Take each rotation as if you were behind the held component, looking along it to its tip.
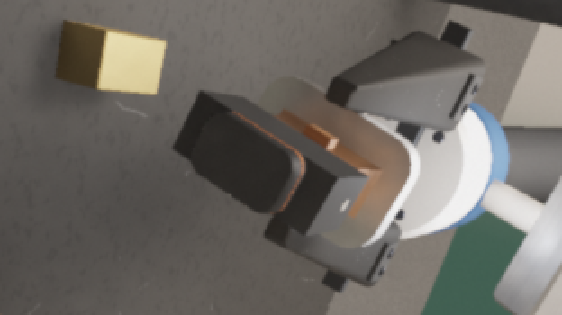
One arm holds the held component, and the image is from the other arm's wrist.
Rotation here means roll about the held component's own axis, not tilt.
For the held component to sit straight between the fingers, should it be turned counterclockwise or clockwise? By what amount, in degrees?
clockwise, 5.5°
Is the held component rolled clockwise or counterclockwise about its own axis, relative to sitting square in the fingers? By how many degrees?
counterclockwise, 5.5°
